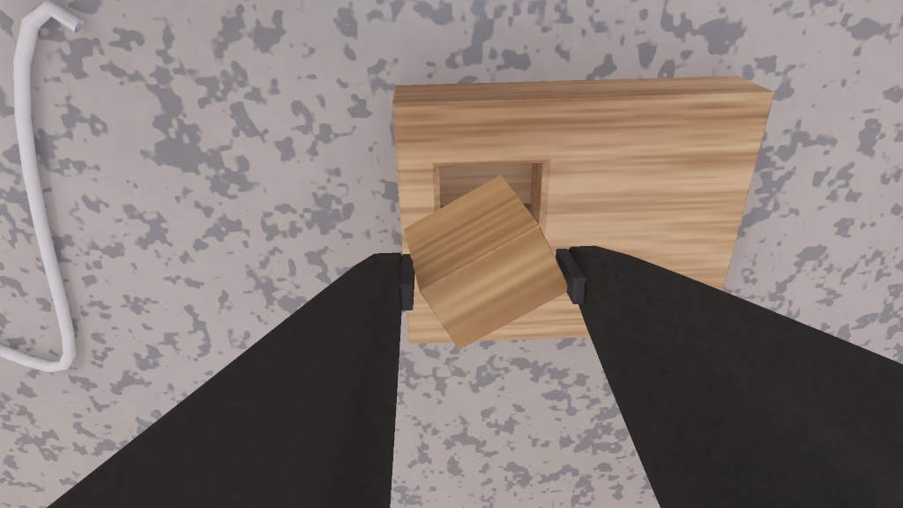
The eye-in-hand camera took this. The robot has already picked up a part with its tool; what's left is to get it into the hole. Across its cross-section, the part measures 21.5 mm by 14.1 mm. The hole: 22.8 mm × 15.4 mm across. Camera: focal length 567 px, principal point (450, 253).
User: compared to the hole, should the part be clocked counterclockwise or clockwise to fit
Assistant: clockwise
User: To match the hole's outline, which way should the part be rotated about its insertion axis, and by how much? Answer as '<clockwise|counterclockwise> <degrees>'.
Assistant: clockwise 26
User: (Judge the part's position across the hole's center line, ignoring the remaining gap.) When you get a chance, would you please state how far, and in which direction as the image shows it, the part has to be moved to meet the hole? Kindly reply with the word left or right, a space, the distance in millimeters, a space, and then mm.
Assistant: right 6.1 mm
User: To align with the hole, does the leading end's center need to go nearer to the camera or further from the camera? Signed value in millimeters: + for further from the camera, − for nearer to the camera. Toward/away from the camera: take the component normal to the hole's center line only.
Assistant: 1.5
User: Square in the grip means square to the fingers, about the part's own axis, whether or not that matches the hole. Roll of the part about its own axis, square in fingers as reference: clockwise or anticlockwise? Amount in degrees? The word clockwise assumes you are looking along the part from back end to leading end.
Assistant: 26° anticlockwise
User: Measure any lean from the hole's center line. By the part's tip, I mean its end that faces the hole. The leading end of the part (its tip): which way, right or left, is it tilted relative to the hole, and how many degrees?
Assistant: Left, 8°
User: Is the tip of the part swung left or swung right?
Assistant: It's swung left.
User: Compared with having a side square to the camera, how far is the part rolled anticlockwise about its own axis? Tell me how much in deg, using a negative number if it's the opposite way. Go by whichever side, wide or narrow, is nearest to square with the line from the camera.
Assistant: 3
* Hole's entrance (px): (491, 199)
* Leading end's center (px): (467, 229)
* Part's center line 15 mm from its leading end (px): (485, 265)
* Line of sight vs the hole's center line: 25°
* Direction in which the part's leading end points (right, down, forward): [-0.18, -0.46, 0.87]
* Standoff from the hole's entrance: 15.1 mm
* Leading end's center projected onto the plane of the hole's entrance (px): (463, 198)
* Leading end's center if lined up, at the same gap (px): (498, 230)
